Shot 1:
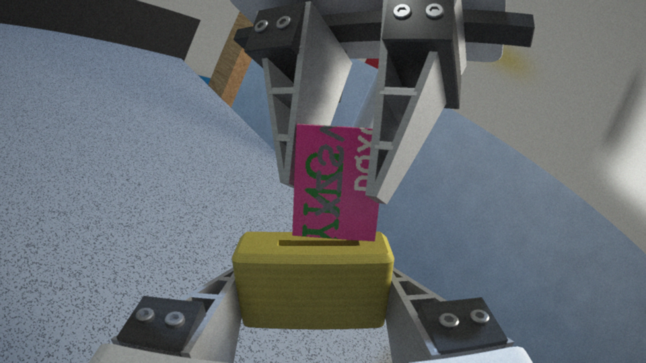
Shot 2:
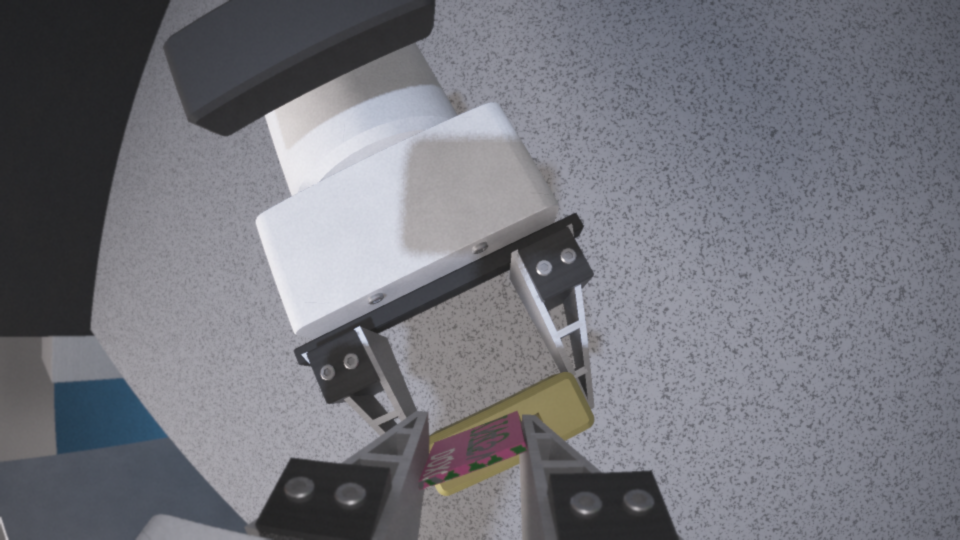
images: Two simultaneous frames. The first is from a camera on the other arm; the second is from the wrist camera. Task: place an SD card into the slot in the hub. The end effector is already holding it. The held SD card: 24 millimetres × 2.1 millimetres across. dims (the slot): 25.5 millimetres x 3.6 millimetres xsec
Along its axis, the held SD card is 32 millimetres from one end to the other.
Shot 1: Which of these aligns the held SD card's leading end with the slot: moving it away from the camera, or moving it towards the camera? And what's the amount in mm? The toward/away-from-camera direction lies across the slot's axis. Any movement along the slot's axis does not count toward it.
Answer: 5.0 mm away
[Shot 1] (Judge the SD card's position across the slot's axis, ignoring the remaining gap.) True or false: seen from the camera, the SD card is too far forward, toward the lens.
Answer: True
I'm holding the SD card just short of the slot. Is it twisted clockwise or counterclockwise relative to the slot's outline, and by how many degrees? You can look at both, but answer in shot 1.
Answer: Clockwise, 4 degrees.
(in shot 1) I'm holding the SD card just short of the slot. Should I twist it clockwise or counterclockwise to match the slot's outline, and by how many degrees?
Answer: Counterclockwise, 4 degrees.
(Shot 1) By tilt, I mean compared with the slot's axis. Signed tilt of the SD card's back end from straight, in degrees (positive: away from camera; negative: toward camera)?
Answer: +8°
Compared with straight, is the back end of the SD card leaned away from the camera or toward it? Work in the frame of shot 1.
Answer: Away from the camera
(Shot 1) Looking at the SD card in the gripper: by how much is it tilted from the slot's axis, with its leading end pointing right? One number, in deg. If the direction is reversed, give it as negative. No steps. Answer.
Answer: -3
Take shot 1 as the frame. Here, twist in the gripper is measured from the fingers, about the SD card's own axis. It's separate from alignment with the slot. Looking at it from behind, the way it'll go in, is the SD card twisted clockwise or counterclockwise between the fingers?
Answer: counterclockwise
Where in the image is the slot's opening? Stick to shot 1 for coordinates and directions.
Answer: [318, 243]
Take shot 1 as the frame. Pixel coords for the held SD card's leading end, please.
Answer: [333, 237]
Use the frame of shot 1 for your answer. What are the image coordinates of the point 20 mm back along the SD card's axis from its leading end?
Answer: [338, 169]
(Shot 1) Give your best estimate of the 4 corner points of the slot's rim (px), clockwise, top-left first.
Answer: [278, 240], [358, 240], [360, 245], [277, 245]
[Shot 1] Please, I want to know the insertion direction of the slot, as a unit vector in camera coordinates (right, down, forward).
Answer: [0.00, 0.93, 0.36]
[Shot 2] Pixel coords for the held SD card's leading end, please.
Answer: [477, 430]
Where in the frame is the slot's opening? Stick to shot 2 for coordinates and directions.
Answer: [500, 438]
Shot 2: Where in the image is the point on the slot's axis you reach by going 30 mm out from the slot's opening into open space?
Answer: [499, 452]
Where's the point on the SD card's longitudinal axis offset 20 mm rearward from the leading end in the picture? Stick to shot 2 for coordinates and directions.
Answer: [473, 451]
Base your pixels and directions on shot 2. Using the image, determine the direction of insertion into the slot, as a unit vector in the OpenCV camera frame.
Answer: [0.06, 0.22, 0.97]
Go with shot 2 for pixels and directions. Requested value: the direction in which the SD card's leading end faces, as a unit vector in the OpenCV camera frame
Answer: [0.04, 0.06, 1.00]
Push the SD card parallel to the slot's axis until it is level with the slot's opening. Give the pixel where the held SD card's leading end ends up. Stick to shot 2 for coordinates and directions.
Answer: [477, 428]
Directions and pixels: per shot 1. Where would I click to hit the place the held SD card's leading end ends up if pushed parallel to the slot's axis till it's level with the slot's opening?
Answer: [333, 251]
